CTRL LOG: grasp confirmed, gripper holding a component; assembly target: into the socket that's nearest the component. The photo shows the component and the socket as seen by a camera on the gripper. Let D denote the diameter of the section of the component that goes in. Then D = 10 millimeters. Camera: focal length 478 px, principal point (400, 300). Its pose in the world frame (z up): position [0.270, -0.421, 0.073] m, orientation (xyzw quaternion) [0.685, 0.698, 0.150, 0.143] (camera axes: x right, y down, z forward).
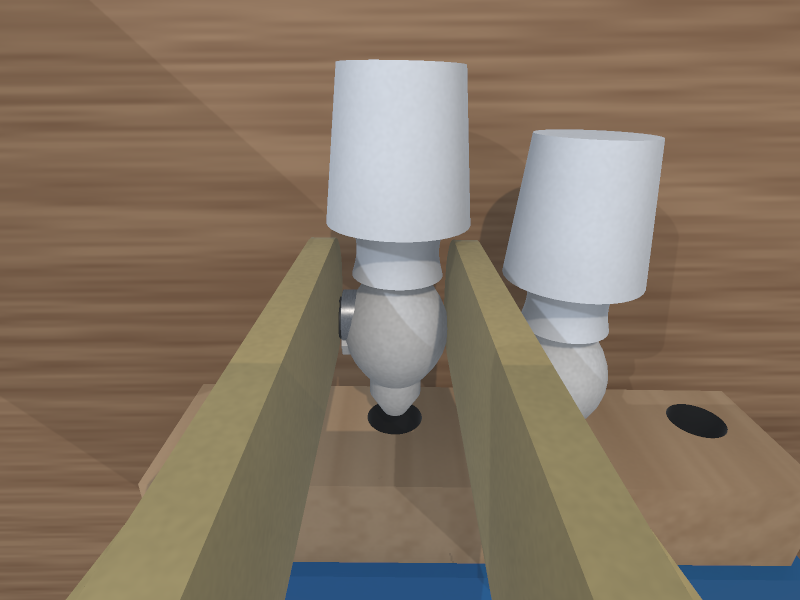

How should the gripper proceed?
It's lined up and straight, so push it straight in.

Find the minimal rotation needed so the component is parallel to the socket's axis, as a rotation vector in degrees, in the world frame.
[0, 0, 0]

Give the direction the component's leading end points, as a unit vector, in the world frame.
[1.00, 0.00, 0.00]

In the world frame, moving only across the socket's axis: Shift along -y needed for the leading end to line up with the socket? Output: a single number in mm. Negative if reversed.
0.0
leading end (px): (394, 408)
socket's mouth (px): (394, 416)
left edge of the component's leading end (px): (383, 408)
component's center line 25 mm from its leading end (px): (397, 295)
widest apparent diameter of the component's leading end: 23 px
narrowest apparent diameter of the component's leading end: 14 px
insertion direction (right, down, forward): [-0.02, 0.91, 0.41]
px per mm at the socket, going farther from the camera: 3.1
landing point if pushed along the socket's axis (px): (394, 416)
